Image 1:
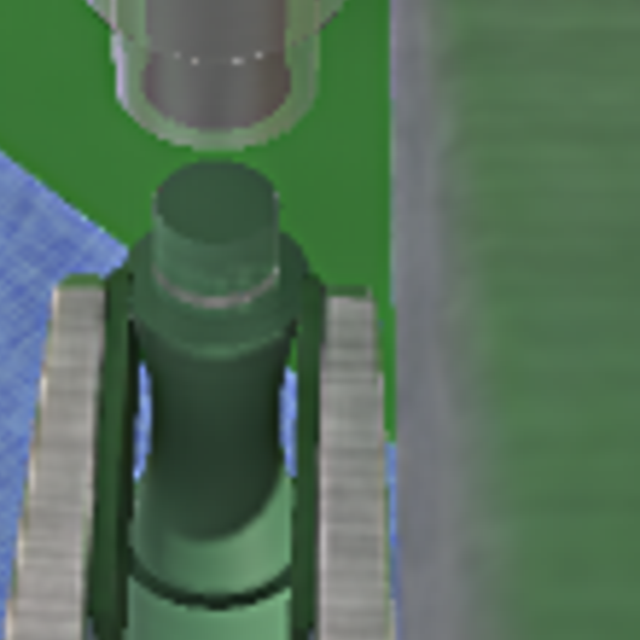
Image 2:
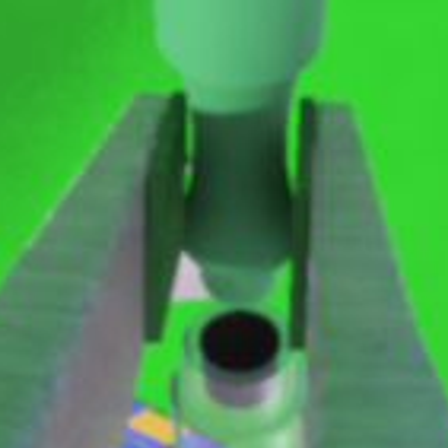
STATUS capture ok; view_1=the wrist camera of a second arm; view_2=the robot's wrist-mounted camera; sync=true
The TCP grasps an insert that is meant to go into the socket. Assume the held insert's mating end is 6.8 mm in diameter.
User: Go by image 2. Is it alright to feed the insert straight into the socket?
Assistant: Yes. It's lined up and straight, so push it straight in.
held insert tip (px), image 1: (216, 201)
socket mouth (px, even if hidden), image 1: (216, 79)
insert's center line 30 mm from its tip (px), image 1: (215, 550)
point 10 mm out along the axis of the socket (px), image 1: (217, 217)
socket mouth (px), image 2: (239, 340)
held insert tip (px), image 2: (239, 277)
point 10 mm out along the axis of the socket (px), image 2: (239, 267)
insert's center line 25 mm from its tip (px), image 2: (240, 59)
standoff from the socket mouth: 8.8 mm
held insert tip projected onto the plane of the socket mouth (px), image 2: (240, 340)
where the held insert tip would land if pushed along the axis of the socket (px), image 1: (215, 79)
